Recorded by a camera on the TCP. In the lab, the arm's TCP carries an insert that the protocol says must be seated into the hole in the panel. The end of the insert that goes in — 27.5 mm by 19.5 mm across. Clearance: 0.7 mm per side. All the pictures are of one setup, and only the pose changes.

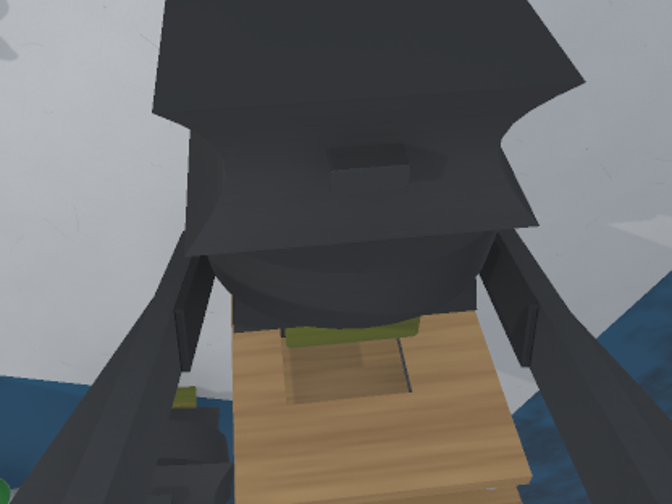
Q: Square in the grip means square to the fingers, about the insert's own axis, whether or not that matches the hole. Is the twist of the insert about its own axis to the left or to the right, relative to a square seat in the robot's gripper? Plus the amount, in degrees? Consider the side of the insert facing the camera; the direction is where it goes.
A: 5.6 deg right
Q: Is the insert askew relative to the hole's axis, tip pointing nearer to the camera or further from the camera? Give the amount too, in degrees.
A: 0.0 deg
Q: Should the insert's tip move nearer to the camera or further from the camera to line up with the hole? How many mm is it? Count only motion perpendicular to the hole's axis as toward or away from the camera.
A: 1 mm nearer
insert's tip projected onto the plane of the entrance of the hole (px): (344, 356)

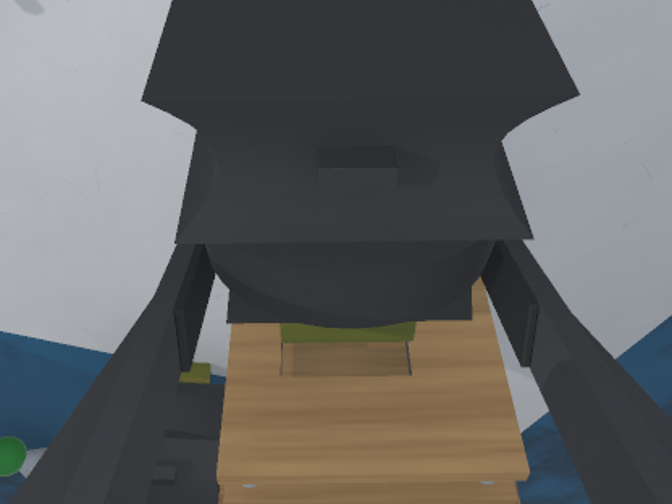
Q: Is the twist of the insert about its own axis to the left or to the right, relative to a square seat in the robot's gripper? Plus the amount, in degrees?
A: 0.0 deg
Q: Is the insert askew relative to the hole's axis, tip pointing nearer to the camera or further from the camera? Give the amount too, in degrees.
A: 0.0 deg
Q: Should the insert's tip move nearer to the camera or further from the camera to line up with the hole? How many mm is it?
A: 0 mm
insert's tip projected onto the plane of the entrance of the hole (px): (344, 336)

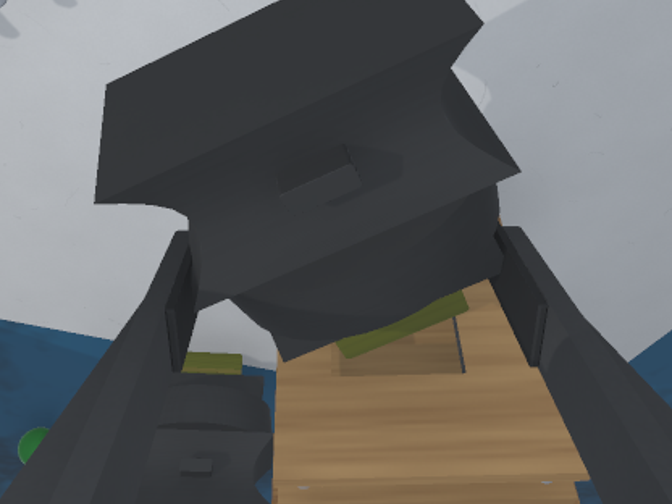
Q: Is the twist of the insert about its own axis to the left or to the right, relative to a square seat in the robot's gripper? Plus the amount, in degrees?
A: 10.9 deg right
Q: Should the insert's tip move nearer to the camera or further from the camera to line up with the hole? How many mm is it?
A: 2 mm nearer
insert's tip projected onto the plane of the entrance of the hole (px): (393, 326)
